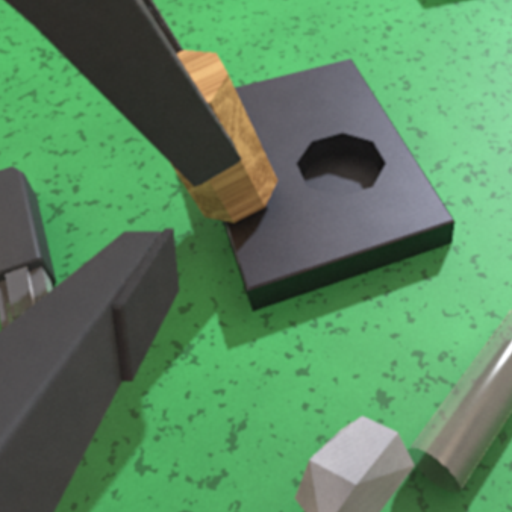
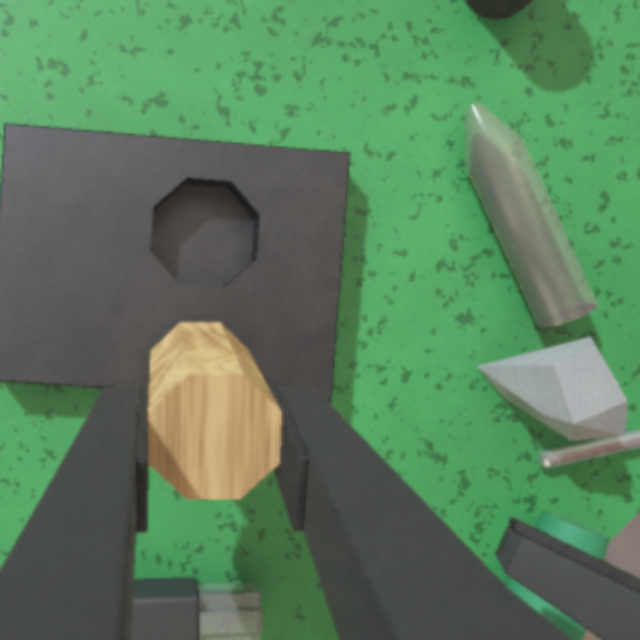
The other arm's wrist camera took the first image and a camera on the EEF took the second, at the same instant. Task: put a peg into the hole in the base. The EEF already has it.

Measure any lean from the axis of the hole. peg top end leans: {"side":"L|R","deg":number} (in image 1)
{"side":"L","deg":11}
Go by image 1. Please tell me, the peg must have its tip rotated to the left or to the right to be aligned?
To the left.
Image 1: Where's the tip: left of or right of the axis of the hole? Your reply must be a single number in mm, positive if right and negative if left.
-31
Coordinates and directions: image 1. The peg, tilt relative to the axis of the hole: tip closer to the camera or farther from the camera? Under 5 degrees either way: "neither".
neither
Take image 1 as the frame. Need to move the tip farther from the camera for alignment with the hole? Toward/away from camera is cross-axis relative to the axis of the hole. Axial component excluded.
yes
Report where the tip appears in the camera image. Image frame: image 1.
(236,187)
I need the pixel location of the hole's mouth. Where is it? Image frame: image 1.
(341,163)
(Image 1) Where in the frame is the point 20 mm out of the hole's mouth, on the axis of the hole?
(338,113)
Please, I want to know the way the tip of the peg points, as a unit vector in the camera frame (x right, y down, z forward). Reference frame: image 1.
[0.17, 0.63, 0.76]
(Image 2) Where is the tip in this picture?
(199,370)
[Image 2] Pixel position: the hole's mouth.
(205,233)
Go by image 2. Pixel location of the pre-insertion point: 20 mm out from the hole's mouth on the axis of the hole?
(213,221)
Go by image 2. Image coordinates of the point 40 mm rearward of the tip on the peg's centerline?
(214,435)
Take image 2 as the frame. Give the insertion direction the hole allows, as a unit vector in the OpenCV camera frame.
[-0.05, -0.03, 1.00]
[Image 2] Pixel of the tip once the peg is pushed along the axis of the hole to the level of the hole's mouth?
(198,369)
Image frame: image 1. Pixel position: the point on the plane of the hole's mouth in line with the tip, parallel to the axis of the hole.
(238,195)
